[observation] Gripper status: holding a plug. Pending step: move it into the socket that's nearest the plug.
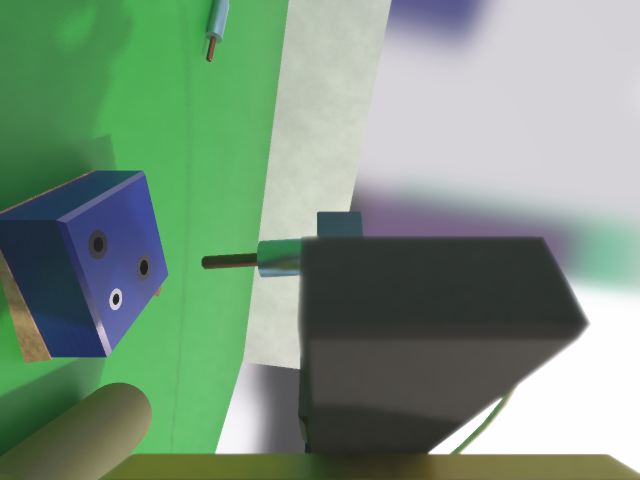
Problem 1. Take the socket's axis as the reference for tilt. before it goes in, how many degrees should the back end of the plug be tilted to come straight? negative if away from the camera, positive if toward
-5°
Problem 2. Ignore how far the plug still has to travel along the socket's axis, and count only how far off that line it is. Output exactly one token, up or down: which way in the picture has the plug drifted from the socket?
down
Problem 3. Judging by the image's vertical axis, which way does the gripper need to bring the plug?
Up
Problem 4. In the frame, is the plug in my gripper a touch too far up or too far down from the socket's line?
down
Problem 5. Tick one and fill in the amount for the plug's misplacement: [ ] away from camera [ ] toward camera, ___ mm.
Toward camera, 3 mm
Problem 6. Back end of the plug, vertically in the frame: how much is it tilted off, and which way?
3°, up
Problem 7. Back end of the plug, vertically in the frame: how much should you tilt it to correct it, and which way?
3°, down
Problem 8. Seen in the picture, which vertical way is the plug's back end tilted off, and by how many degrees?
Up, 3°
